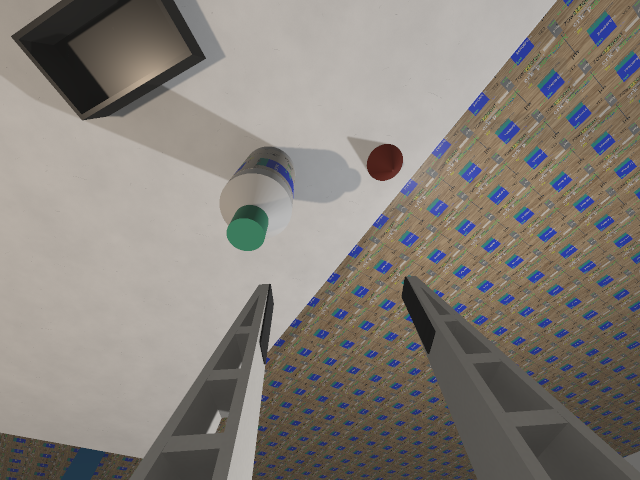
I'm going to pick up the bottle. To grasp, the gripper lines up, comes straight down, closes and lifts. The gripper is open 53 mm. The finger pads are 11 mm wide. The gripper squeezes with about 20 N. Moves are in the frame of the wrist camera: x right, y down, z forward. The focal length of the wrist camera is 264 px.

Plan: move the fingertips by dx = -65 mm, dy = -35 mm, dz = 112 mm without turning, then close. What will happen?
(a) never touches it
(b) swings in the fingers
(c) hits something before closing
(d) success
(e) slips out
d

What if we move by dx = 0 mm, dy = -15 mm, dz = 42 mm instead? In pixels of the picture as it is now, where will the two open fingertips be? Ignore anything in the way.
[286, 252] and [379, 247]

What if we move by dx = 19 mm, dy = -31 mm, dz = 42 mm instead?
[320, 223] and [413, 219]

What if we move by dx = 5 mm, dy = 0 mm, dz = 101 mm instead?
[302, 267] and [369, 264]

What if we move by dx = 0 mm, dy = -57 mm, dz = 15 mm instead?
[278, 163] and [392, 159]

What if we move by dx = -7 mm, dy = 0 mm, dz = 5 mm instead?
[257, 291] and [382, 284]

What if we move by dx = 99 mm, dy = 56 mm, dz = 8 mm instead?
[504, 420] and [621, 411]

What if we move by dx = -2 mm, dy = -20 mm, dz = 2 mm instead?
[268, 243] and [396, 237]

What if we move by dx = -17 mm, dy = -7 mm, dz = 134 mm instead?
[280, 255] and [338, 252]
